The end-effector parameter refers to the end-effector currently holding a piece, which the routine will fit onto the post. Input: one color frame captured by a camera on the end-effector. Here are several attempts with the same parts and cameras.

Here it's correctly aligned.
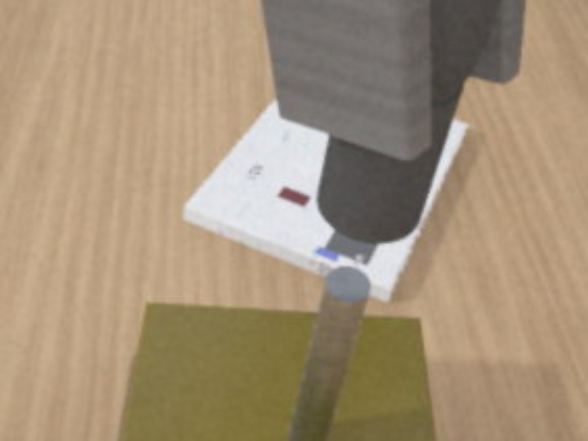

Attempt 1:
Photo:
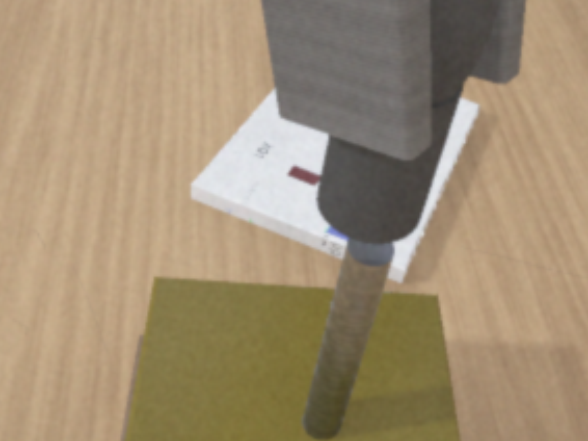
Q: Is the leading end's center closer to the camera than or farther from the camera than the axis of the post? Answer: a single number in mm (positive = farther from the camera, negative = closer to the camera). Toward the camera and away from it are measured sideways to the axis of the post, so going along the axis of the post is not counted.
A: 0.8
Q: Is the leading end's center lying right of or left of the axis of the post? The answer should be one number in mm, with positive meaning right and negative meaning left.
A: -1.8
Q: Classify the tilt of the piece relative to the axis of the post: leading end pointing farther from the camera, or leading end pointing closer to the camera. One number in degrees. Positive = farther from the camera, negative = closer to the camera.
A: 0
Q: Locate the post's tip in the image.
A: (371, 247)
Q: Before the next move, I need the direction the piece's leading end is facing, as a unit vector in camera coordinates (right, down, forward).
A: [-0.23, 0.75, 0.62]
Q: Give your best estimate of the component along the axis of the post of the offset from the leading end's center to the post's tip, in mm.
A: 7.0 mm

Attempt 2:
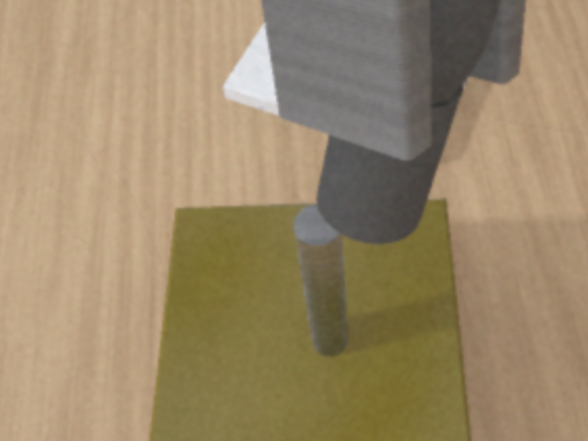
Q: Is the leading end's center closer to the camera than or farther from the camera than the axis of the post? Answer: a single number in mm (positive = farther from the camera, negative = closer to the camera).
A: -2.6
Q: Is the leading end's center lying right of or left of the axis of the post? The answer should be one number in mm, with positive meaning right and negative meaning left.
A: 7.5
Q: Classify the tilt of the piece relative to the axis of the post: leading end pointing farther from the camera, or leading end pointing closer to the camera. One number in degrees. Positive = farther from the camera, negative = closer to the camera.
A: -15
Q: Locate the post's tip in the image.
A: (317, 224)
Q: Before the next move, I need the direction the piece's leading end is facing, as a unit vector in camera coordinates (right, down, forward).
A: [-0.23, 0.75, 0.62]
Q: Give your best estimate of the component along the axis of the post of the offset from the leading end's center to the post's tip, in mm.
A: 9.0 mm
